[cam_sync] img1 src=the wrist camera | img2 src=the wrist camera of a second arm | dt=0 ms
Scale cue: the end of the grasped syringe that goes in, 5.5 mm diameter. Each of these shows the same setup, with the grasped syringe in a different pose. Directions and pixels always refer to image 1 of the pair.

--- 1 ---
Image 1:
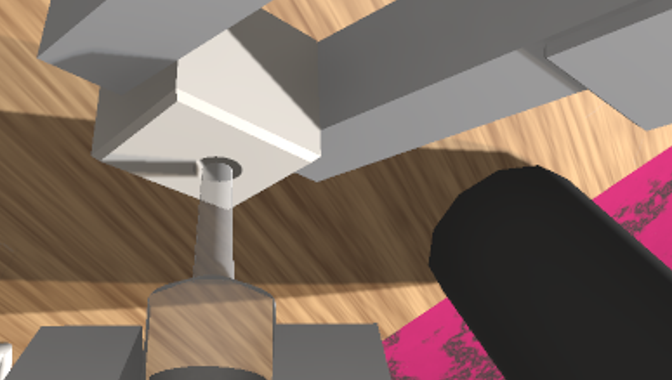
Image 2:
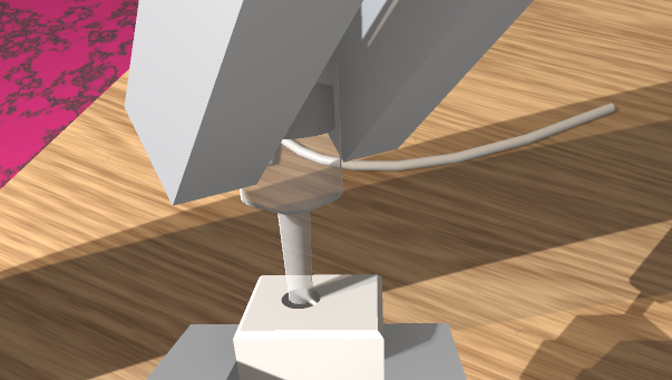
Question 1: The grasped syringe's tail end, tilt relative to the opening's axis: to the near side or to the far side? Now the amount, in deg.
0°
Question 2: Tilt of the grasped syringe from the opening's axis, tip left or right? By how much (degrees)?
0°
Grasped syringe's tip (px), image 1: (217, 170)
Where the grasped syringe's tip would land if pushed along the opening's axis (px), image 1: (217, 169)
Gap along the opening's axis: 0 mm

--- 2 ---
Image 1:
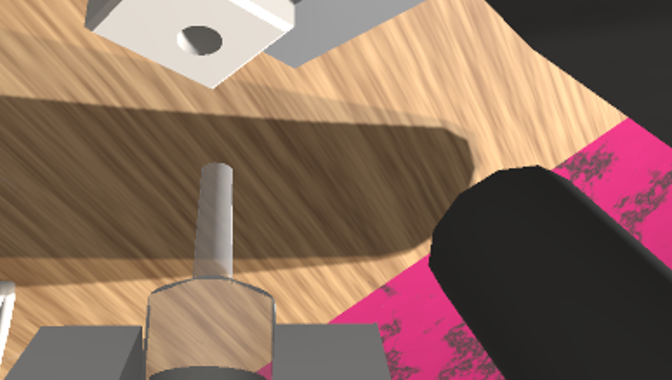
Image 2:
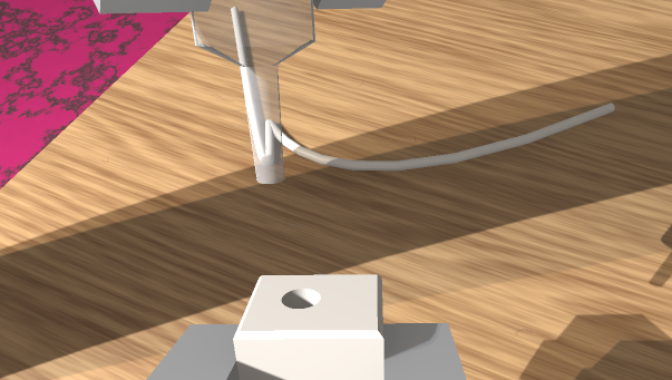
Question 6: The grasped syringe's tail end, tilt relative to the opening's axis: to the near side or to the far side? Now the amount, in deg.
0°
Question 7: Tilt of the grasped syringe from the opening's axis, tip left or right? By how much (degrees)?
0°
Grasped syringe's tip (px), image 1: (216, 170)
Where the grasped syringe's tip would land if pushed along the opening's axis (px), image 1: (221, 42)
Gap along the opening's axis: 24 mm

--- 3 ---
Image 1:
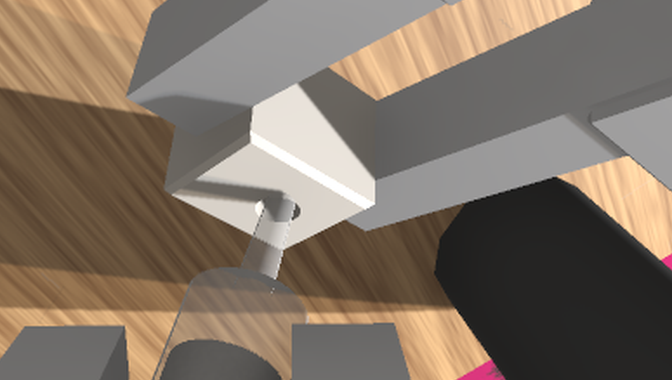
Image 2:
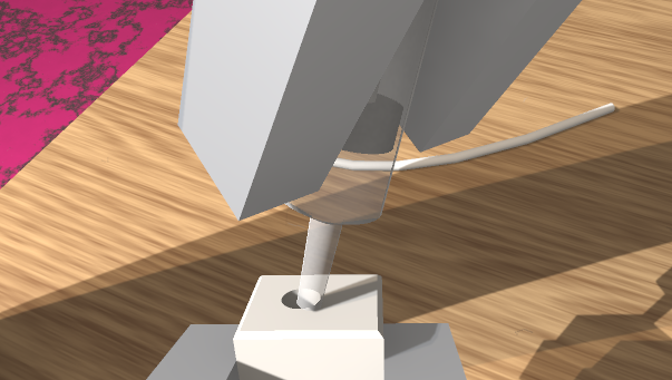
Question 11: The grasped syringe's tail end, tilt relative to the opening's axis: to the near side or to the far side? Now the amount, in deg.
10° to the near side
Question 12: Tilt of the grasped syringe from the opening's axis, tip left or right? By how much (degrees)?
10° right
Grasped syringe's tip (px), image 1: (281, 201)
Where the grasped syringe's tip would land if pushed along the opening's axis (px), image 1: (281, 198)
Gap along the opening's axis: 1 mm

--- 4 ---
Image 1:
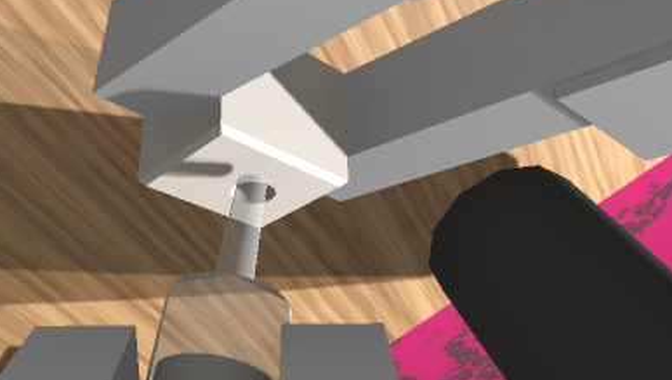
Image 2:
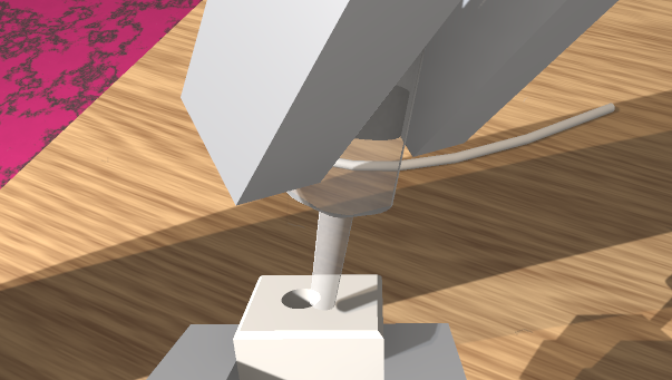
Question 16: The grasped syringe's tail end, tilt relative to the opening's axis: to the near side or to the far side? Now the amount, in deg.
7° to the near side
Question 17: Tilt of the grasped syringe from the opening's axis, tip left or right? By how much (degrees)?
8° right
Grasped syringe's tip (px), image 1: (251, 183)
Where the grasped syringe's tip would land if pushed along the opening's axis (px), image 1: (252, 170)
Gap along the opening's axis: 2 mm
